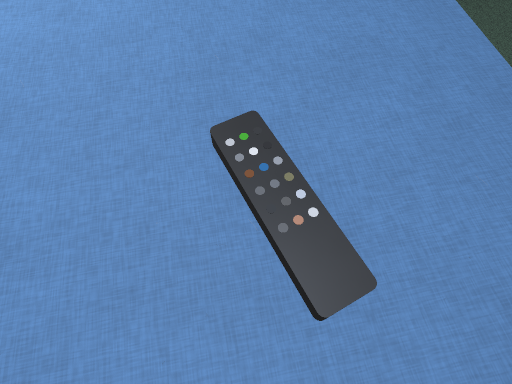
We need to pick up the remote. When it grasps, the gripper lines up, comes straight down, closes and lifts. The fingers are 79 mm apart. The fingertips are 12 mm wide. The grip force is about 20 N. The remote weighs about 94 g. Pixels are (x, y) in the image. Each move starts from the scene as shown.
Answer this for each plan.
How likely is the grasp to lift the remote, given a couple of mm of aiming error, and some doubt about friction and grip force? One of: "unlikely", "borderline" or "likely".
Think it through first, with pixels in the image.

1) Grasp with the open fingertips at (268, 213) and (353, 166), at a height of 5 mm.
Way in: a finger hits the remote at (261, 218).
Answer: unlikely

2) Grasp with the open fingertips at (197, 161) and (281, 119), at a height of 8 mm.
Way in: clear.
The fingers overlap it by 10 mm from their tips.
Width at the pads: 43 mm
Once gripped, the pads press on it head-on.
Weight: about 94 g
Center of mass: (282, 202), 64 mm horizontally from the middle of where it's gripped
The pads can hold that.
Answer: likely

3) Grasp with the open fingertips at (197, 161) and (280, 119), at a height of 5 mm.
Way in: clear.
The fingers overlap it by 12 mm from their tips.
Width at the pads: 43 mm
Once gripped, the pads press on it about 5° from head-on.
Weight: about 94 g
Center of mass: (282, 202), 66 mm horizontally from the middle of where it's gripped
The pads can hold that.
Answer: likely
